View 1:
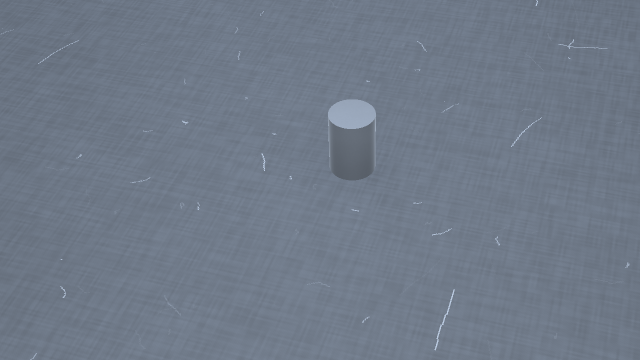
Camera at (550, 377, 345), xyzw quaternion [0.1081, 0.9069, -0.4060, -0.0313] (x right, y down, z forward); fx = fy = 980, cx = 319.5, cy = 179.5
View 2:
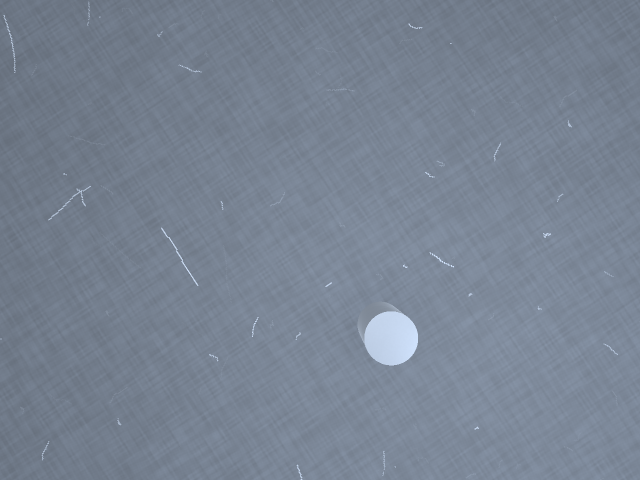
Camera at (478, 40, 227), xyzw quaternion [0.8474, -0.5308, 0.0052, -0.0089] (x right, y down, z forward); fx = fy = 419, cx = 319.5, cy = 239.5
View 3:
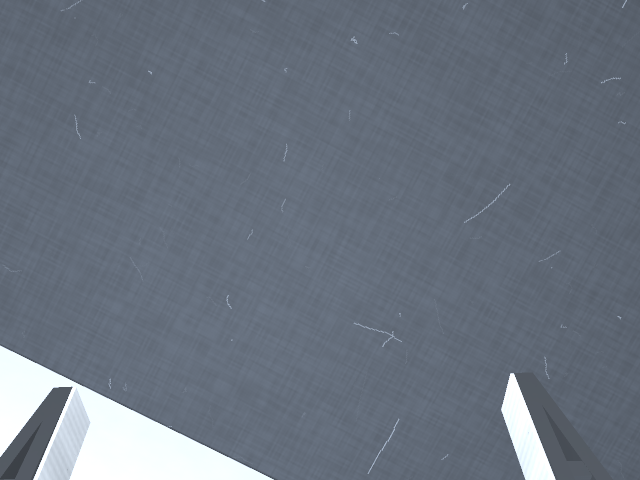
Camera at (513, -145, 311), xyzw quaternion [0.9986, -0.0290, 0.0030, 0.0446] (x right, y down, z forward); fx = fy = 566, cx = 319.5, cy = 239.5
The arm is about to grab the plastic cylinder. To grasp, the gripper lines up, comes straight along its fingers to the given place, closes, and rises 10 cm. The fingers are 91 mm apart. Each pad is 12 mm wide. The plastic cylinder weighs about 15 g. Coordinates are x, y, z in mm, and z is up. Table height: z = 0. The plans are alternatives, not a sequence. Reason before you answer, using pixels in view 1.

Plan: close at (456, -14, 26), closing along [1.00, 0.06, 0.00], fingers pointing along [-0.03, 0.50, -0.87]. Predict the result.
Open fingertips: (264, 136) and (430, 102)
Their height above the table: 26 mm
Way in: clear.
The fingers overlap it by 10 mm from their tips.
Width at the pads: 23 mm
Once gripped, the pads press on it about 5° from head-on.
Weight: about 15 g
Center of mass: (352, 140)
The pads can hold that.
Answer: It's held firmly, and lifts cleanly.

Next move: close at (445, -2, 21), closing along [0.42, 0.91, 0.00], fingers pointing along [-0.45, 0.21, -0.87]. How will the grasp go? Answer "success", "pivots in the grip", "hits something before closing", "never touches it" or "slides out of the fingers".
Open fingertips: (359, 195) and (388, 85)
Their height above the table: 21 mm
Way in: clear.
The fingers overlap it by 19 mm from their tips.
Width at the pads: 24 mm
Once gripped, the pads press on it head-on.
Weight: about 15 g
Center of mass: (352, 140)
The pads can hold that.
Answer: success
